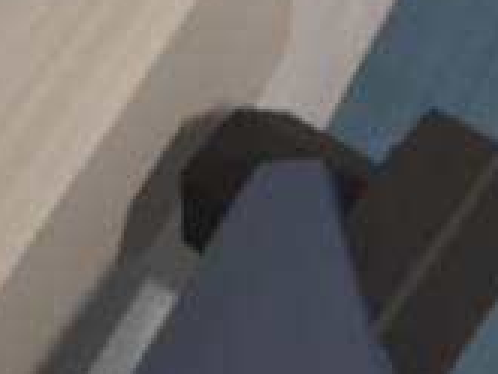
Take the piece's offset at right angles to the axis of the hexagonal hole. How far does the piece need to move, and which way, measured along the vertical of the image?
6 mm toward the bottom
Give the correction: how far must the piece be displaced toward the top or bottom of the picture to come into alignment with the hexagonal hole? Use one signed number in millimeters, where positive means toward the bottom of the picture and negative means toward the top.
+6 mm
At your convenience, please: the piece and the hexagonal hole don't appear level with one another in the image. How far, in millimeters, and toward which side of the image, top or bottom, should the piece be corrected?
Toward the bottom, 6 mm
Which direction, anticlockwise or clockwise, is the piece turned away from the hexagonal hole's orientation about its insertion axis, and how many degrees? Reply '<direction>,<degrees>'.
anticlockwise,3
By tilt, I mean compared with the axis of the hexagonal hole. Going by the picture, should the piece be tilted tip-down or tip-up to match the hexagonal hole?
tip-down
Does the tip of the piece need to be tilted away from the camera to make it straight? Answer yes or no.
no
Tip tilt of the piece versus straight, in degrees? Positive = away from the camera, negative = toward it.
+22°
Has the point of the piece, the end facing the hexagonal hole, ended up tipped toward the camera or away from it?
Away from it
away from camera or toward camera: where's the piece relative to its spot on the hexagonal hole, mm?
away from camera, 7 mm
